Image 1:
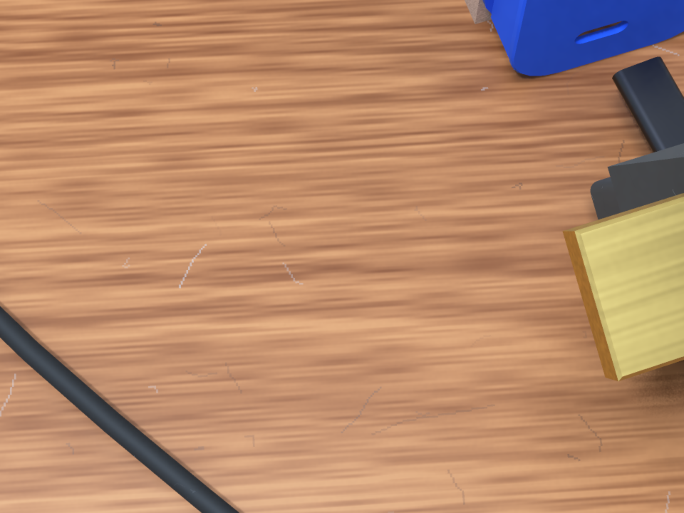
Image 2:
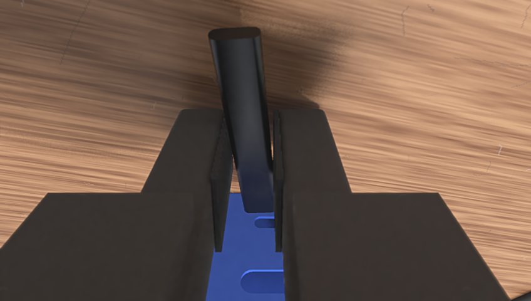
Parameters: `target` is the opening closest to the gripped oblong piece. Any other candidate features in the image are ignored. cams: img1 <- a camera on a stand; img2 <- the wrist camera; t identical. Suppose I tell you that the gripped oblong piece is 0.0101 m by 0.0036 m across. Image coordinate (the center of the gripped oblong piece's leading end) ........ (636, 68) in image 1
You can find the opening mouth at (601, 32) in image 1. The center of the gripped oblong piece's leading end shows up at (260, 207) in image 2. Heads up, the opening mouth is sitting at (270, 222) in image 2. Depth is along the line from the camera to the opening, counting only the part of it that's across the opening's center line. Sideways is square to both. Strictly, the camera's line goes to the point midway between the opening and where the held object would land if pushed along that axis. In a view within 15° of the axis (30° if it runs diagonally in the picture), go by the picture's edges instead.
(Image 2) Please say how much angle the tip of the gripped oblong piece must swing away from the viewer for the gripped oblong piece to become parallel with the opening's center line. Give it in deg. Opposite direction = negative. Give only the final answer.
0

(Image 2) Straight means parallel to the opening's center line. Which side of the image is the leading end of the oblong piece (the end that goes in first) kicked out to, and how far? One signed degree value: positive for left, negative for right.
-4°

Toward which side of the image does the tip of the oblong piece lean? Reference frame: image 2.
Right
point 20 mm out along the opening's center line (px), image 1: (644, 122)
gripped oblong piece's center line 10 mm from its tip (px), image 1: (661, 112)
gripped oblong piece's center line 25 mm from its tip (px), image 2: (253, 159)
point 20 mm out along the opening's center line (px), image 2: (271, 188)
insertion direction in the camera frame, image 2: [0.00, 0.61, 0.79]
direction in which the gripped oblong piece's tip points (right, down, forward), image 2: [0.07, 0.62, 0.79]
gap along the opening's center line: 9 mm
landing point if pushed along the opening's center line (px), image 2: (260, 222)
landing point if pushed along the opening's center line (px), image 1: (617, 27)
